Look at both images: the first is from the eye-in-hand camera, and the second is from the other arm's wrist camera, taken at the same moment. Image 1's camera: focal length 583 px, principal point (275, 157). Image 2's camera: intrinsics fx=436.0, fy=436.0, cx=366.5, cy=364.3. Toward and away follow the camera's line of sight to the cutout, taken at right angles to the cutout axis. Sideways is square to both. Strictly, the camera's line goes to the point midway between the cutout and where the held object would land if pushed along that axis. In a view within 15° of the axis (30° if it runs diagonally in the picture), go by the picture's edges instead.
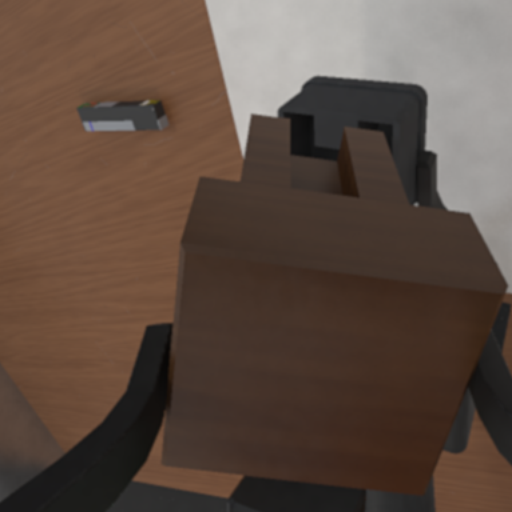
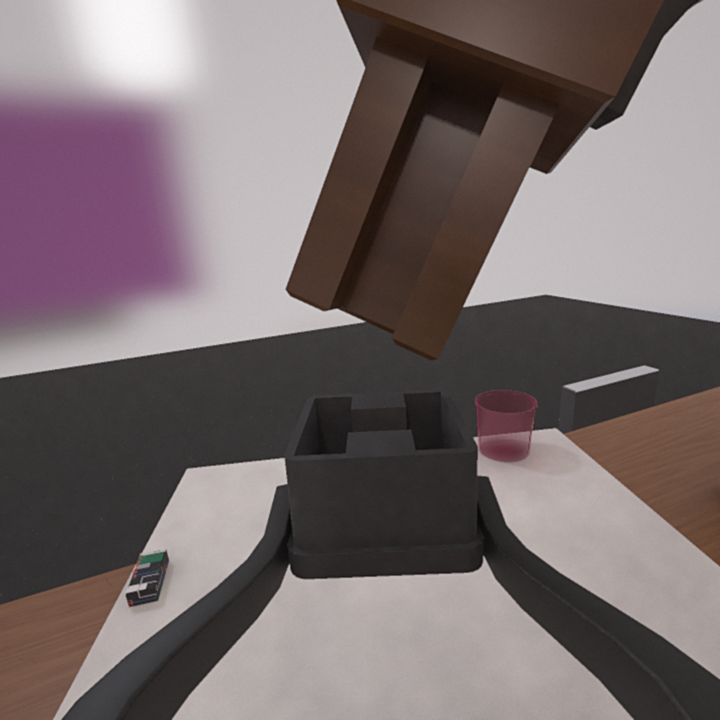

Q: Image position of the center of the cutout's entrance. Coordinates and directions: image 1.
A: (336, 170)
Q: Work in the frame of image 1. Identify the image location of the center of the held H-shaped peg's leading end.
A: (306, 179)
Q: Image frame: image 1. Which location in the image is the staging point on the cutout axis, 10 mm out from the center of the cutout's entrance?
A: (325, 183)
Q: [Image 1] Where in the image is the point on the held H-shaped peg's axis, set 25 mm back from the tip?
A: (308, 224)
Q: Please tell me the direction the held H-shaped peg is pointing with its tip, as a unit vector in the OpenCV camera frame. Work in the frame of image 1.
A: [0.02, -0.44, 0.90]
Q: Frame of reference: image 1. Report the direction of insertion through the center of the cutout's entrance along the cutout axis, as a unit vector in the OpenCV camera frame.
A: [0.45, -0.41, 0.79]
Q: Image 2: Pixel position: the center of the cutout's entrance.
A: (378, 418)
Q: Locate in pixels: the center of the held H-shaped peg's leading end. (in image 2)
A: (373, 321)
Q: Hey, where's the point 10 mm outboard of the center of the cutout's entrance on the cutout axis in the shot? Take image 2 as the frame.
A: (377, 381)
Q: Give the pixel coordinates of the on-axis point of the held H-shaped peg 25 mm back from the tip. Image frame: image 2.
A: (413, 228)
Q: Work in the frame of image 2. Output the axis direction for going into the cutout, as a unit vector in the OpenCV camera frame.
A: [0.05, 0.96, 0.26]
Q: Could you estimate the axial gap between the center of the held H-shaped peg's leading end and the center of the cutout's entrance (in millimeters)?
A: 23.9
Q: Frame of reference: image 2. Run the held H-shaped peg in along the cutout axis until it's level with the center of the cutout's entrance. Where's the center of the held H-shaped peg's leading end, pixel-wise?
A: (378, 407)
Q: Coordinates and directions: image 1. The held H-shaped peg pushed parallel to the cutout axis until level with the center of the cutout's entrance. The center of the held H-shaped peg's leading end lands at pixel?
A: (336, 147)
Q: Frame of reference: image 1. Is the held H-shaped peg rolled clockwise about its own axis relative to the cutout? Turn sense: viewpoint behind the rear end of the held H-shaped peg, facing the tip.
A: Yes
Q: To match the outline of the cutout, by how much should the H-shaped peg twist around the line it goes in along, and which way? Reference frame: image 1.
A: Anticlockwise, 12°.
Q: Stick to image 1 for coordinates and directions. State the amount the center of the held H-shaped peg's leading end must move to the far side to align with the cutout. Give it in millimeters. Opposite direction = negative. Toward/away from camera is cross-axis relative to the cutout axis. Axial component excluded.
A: 6.7
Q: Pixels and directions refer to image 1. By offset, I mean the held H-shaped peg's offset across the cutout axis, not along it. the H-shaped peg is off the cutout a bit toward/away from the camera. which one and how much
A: toward, 6.7 mm
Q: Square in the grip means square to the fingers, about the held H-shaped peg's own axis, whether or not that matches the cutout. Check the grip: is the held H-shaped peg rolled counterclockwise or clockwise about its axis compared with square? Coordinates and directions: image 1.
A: Clockwise
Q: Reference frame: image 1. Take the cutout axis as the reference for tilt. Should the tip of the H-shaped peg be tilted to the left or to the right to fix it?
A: The tip should be tilted to the right.
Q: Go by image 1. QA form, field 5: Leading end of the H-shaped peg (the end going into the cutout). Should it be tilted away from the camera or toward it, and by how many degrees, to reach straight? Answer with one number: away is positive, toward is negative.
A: -16°
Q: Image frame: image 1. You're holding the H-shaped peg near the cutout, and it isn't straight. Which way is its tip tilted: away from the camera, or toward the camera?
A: away
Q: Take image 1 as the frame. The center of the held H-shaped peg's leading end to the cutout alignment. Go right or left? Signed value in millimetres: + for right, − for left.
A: 5.2
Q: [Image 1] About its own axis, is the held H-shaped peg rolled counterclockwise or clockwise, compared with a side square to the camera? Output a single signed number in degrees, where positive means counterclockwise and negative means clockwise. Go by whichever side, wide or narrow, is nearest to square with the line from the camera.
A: -12
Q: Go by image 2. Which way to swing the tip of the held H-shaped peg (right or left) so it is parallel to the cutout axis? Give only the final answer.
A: Right
